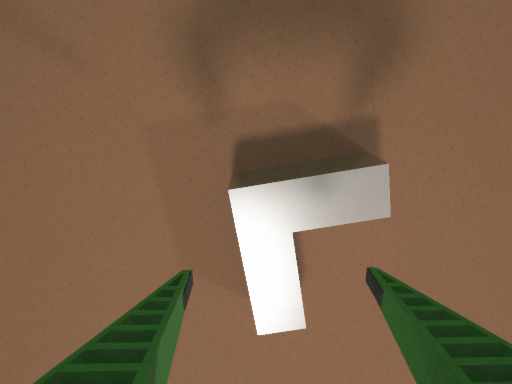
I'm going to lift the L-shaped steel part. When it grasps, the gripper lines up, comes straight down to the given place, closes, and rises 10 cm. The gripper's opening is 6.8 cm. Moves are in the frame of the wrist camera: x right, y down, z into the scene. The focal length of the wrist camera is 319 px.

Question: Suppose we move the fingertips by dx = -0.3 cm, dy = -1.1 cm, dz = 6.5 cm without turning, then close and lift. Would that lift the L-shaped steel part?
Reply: Yes.

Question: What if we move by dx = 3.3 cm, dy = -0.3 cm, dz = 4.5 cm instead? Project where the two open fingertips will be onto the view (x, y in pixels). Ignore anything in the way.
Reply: (271, 249) and (398, 247)

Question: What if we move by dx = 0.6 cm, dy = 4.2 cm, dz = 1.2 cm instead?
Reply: (212, 368) and (371, 365)

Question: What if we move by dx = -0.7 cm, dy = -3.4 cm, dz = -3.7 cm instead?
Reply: (138, 188) and (385, 185)

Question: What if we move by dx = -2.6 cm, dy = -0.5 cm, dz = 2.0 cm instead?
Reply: (144, 253) and (294, 251)

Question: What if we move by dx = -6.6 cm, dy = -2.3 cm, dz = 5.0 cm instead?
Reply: (90, 210) and (215, 209)

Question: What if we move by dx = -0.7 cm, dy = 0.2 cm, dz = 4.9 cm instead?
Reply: (198, 256) and (322, 254)

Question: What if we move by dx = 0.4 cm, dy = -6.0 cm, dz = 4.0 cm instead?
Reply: (215, 140) and (346, 139)

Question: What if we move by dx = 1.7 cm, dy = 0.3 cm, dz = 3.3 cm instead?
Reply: (240, 265) and (377, 263)
